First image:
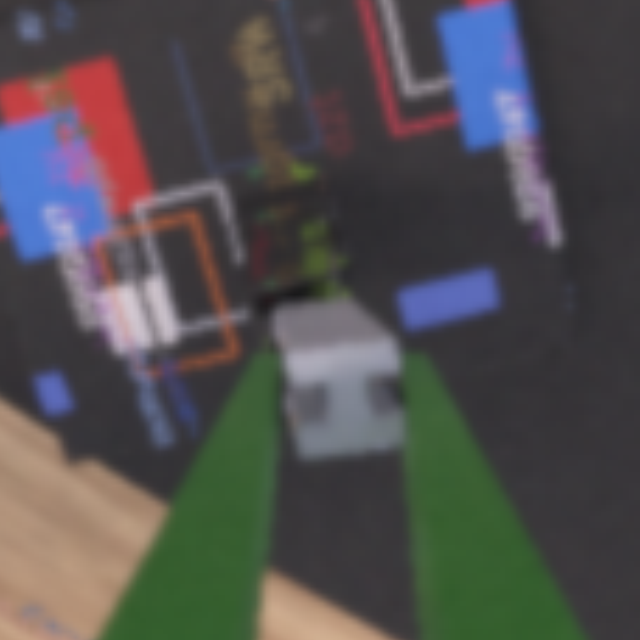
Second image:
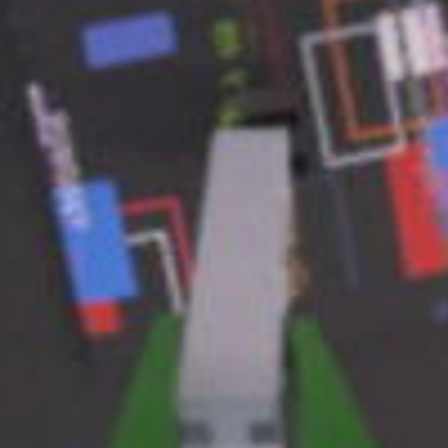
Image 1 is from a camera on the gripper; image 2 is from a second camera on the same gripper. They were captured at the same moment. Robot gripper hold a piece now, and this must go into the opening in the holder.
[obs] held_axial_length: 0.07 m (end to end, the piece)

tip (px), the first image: [316, 340]
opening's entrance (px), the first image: [297, 320]
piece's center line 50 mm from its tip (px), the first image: [336, 378]
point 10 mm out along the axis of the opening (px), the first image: [299, 345]
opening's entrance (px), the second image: [269, 147]
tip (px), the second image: [252, 159]
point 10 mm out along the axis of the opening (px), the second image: [269, 157]
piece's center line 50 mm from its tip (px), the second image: [237, 336]
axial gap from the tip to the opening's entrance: 10 mm
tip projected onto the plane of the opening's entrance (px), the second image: [253, 150]
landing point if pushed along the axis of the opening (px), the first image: [314, 316]
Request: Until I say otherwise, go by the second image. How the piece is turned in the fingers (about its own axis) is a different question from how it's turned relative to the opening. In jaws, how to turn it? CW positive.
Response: +7°
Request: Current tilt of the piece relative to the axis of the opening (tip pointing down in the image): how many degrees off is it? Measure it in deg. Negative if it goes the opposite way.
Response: -21
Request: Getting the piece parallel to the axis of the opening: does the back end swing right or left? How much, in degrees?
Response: right, 1 deg
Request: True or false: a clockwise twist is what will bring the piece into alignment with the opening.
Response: False
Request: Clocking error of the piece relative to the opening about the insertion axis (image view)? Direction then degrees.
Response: CW 8 deg
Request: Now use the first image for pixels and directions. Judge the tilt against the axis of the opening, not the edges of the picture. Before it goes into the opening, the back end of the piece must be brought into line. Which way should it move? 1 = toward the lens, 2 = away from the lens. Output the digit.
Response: 2
